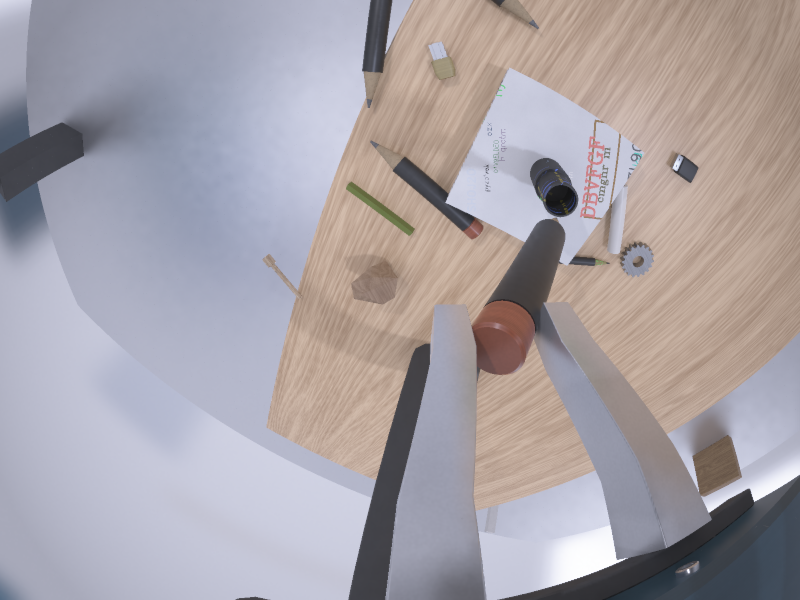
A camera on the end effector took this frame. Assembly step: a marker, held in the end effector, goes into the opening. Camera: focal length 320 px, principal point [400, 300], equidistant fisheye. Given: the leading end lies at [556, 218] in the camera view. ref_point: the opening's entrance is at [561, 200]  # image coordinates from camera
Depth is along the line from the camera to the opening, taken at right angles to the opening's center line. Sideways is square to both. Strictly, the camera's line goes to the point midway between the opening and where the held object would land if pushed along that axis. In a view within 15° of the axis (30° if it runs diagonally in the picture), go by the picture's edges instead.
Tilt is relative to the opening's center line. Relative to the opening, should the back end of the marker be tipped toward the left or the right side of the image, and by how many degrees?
Toward the right side, 11 degrees
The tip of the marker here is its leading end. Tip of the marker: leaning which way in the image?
Right
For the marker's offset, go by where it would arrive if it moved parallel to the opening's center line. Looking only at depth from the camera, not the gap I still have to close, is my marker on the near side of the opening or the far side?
It's on the far side.
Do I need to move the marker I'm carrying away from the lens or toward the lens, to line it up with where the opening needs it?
I need to move it toward the lens.
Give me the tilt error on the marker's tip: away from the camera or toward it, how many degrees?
Away from the camera, 14°
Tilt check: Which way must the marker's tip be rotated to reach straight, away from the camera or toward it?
The tip must be rotated 14° toward the camera.
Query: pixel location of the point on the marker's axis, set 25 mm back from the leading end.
[551, 230]
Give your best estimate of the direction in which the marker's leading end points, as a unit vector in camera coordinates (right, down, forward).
[0.53, -0.48, 0.70]
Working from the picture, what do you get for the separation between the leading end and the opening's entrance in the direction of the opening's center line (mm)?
9 mm
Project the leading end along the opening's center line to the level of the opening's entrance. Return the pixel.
[553, 213]
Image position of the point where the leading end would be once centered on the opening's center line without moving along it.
[563, 205]
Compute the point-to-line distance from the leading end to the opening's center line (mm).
10 mm
